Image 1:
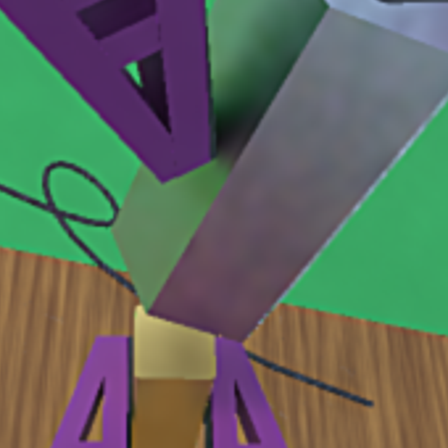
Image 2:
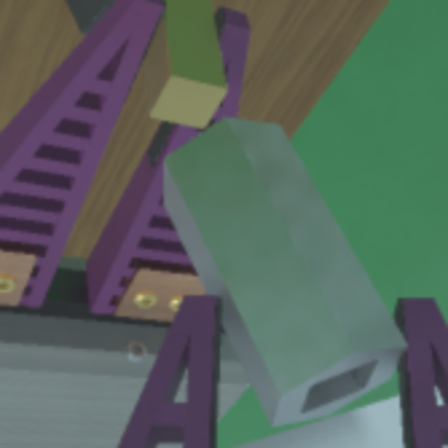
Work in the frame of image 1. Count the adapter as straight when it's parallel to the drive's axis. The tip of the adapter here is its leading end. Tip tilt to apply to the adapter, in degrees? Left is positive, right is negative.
-15°
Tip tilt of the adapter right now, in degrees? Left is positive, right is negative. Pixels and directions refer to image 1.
+15°
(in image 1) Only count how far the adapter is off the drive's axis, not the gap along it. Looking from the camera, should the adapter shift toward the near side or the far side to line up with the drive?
Near side
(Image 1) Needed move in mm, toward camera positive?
3 mm
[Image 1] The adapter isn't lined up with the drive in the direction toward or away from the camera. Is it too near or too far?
Too far
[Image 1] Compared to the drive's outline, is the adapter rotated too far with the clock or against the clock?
against
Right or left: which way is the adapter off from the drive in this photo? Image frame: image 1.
It's off to the right.
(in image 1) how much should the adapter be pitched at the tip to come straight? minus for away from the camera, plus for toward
-8°
